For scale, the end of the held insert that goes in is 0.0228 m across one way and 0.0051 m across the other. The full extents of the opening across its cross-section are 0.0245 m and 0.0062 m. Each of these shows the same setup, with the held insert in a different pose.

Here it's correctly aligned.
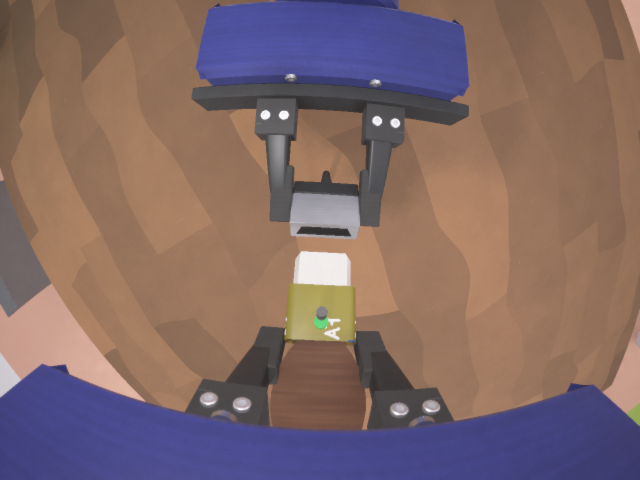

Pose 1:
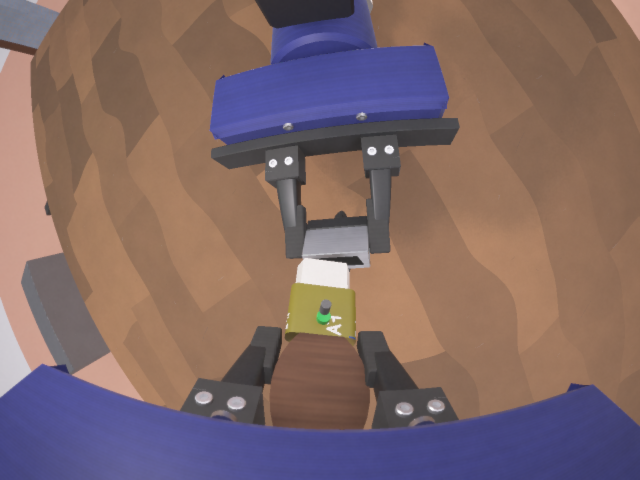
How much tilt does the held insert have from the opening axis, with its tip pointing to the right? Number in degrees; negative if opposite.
-2
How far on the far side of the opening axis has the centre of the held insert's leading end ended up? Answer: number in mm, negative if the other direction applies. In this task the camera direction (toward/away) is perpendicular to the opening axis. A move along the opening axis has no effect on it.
-2
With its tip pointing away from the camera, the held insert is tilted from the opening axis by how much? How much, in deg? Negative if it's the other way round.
0
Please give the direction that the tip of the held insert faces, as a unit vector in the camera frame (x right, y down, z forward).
[0.05, -0.73, 0.68]
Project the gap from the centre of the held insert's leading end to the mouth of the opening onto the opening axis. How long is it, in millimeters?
3 mm

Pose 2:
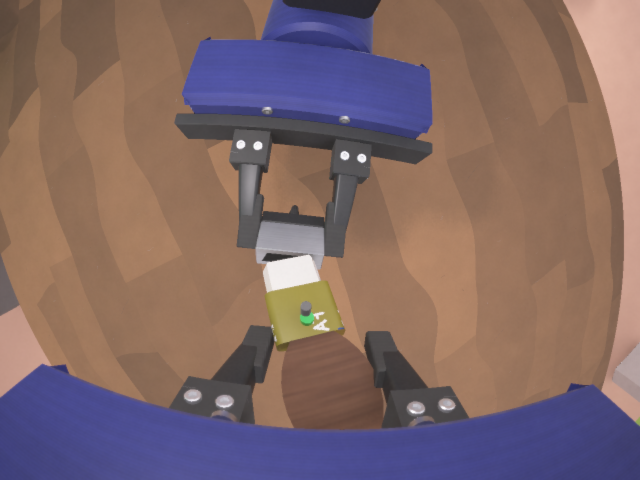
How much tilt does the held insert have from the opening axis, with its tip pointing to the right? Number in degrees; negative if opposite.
-18
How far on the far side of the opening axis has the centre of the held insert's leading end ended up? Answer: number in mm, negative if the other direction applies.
-3
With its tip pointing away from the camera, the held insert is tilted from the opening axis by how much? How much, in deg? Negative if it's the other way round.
-1
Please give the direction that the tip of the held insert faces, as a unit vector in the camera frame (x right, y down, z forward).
[-0.29, -0.76, 0.58]
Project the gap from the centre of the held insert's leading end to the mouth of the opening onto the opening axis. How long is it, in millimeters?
3 mm

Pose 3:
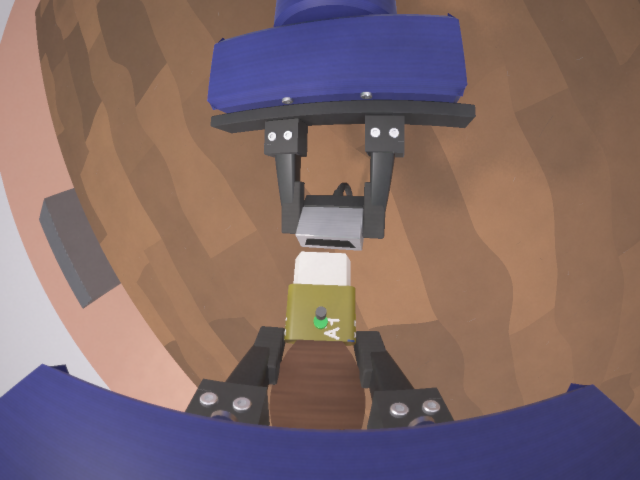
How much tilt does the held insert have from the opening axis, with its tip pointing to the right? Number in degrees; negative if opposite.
-8
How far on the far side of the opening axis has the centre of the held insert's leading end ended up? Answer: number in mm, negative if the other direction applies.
-8
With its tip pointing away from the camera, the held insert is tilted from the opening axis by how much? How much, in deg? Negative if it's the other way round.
2
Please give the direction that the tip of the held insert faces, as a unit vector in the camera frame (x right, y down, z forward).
[0.03, -0.87, 0.49]
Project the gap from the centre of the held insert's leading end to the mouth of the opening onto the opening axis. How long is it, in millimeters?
11 mm

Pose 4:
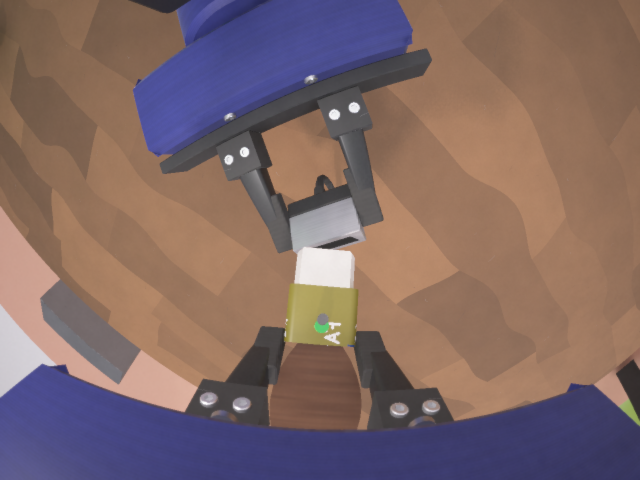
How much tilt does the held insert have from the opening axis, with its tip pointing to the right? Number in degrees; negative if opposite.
14
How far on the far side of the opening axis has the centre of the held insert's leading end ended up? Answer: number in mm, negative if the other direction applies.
-6
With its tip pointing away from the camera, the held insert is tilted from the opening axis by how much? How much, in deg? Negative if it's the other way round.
-4
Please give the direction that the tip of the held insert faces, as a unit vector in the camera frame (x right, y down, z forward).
[0.08, -0.94, 0.34]
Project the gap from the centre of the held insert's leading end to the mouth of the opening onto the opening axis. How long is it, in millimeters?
5 mm

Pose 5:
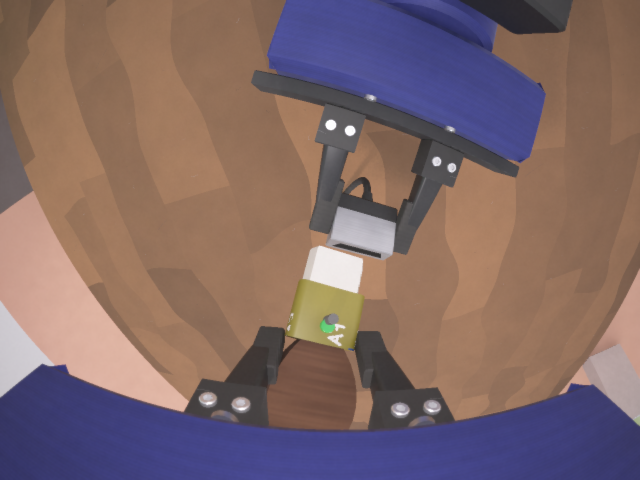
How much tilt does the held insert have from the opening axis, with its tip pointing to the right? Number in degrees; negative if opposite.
1
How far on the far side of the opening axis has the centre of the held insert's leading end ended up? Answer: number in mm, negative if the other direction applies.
-16
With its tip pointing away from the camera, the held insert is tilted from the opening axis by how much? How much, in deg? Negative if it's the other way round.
4
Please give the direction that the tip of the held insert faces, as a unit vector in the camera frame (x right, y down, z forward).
[0.22, -0.90, 0.38]
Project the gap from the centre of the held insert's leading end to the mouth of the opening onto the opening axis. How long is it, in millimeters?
8 mm

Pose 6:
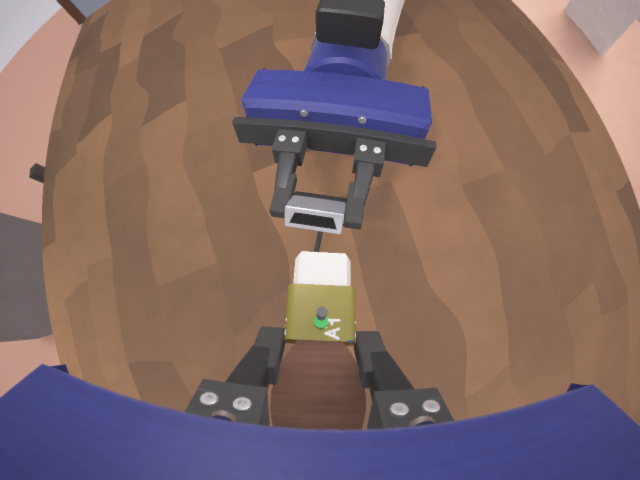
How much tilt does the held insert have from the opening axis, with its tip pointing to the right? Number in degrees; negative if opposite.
-13
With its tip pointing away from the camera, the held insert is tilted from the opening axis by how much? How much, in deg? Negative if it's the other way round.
-28
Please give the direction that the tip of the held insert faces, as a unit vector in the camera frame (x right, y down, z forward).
[0.03, -0.87, 0.49]
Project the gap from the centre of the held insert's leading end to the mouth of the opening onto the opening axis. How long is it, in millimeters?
28 mm

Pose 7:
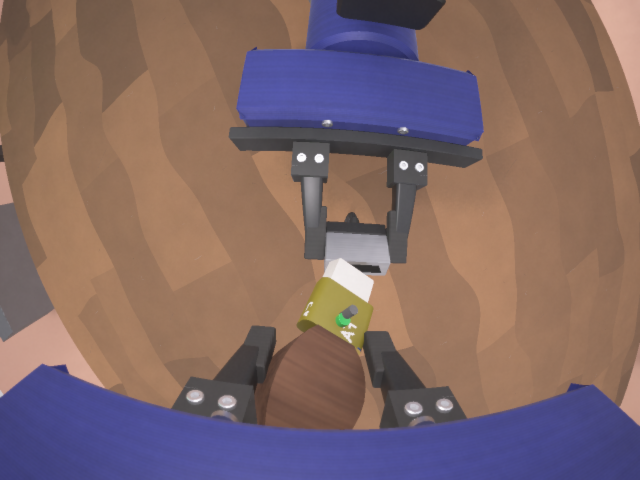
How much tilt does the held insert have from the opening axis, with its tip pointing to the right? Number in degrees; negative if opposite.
16
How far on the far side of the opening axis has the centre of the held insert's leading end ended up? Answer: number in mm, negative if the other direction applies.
-3
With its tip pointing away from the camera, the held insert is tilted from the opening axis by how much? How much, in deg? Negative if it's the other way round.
12
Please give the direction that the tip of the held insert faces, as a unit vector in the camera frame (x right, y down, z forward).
[0.32, -0.62, 0.72]
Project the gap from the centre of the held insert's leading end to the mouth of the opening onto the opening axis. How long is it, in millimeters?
4 mm
